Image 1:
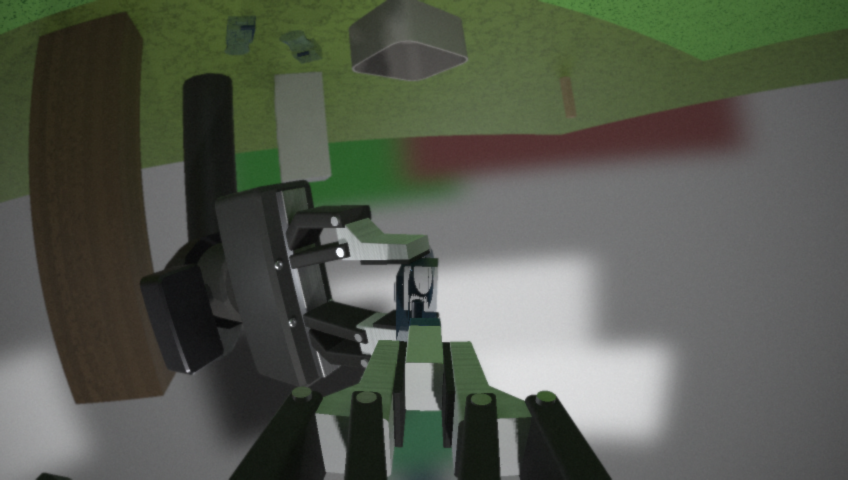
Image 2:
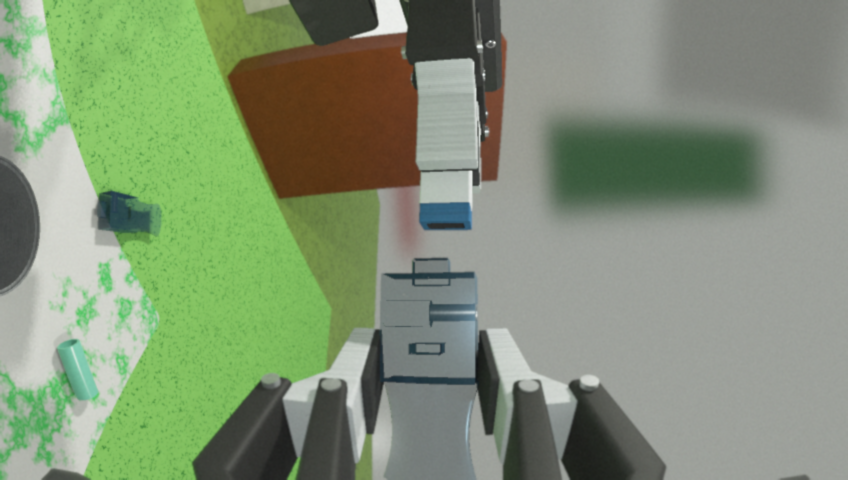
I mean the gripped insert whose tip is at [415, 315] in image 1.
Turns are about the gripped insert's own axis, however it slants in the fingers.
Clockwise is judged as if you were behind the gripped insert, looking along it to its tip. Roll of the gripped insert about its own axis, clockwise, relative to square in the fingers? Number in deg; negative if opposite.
-10
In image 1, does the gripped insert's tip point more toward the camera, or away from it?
toward
